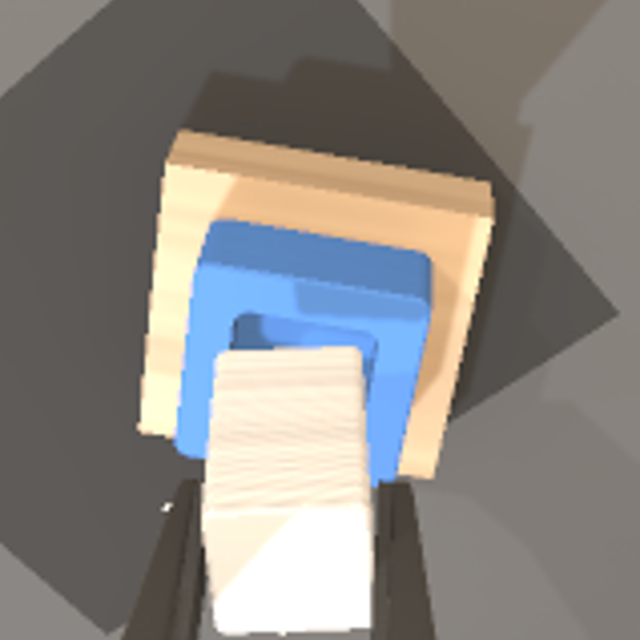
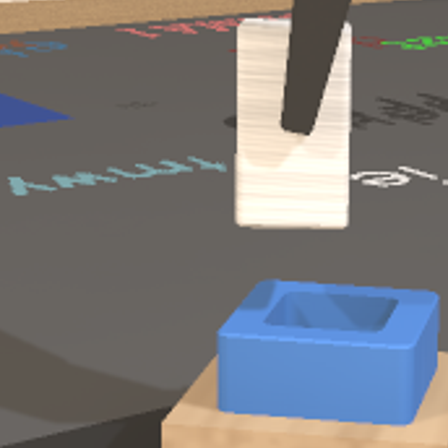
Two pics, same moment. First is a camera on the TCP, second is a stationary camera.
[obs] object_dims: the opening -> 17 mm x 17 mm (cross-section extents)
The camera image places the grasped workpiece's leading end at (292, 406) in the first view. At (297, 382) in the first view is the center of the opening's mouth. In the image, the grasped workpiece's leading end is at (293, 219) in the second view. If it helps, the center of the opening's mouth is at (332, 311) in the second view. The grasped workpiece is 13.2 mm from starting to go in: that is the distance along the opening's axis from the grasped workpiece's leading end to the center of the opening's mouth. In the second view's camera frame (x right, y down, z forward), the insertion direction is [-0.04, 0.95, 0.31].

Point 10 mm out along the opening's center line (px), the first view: (290, 431)
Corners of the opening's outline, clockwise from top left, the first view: (234, 309), (381, 333), (357, 450), (219, 428)
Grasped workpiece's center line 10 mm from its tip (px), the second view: (293, 148)
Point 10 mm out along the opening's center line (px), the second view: (333, 243)
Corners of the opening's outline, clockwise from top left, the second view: (286, 290), (400, 298), (381, 333), (260, 324)
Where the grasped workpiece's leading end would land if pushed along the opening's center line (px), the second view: (292, 308)
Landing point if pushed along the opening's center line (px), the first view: (302, 341)
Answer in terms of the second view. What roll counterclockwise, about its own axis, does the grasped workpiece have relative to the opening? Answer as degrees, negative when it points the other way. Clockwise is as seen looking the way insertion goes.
11
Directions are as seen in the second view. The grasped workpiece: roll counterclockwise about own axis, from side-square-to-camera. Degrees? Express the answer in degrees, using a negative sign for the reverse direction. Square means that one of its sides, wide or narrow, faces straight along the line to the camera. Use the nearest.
-1
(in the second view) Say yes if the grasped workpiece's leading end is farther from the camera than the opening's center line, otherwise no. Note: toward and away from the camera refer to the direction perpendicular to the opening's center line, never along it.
Yes
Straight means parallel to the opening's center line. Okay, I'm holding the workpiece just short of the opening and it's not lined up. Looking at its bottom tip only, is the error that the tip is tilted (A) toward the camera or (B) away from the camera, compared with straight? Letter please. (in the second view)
A
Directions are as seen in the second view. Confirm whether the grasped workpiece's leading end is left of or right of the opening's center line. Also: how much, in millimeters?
5.7 mm left
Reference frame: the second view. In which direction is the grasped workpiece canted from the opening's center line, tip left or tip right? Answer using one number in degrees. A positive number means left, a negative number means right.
0
